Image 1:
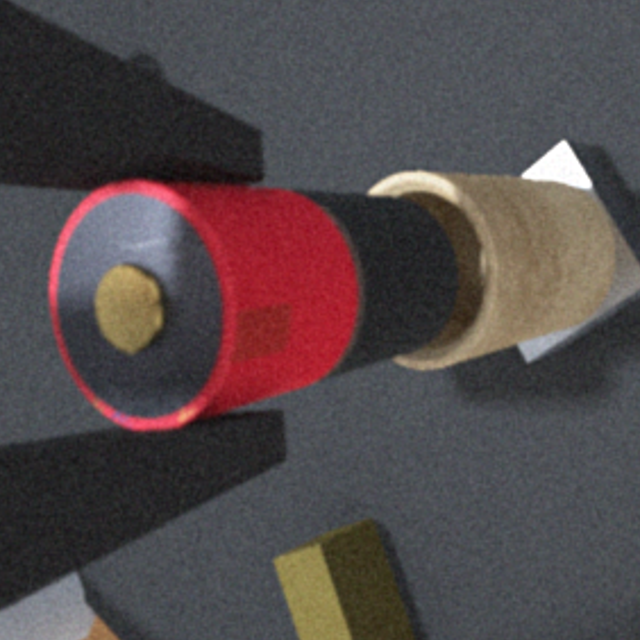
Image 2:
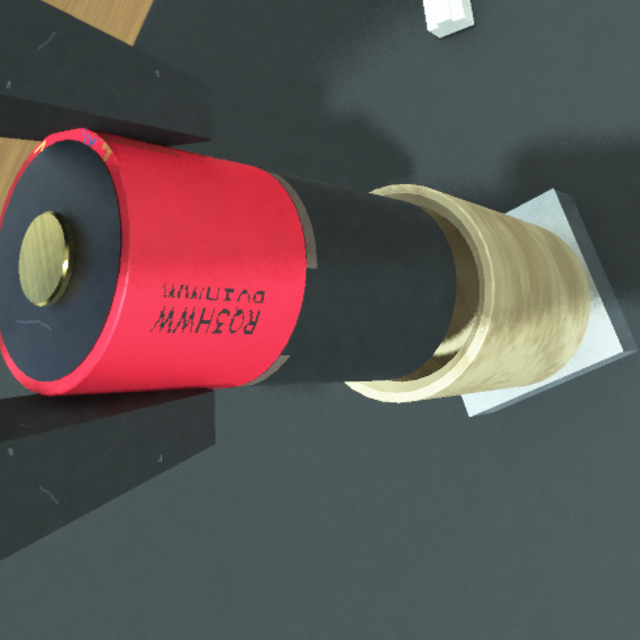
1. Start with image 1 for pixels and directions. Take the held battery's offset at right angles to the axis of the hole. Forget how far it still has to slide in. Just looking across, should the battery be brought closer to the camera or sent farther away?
closer
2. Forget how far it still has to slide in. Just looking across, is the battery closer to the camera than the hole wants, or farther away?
farther away
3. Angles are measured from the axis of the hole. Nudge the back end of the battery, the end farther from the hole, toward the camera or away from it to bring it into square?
Away from it
